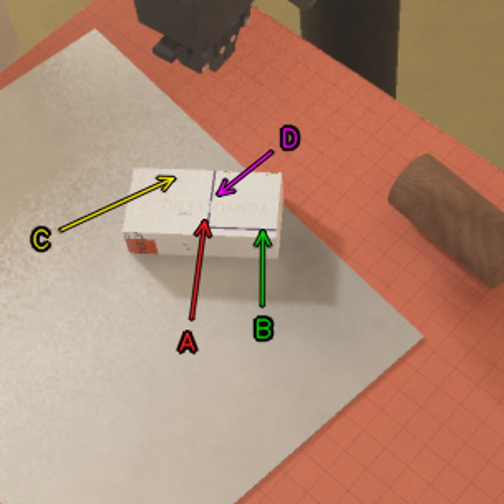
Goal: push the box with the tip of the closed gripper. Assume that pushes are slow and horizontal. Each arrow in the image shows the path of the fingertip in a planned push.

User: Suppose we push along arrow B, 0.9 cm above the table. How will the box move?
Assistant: It slides, and turns counterclockwise by about 30° (seen from above).

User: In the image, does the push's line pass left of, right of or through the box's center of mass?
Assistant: Right of it

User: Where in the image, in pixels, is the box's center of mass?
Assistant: [205, 212]

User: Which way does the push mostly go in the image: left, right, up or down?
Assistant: up

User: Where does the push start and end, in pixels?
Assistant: From [262, 305] to [262, 231]
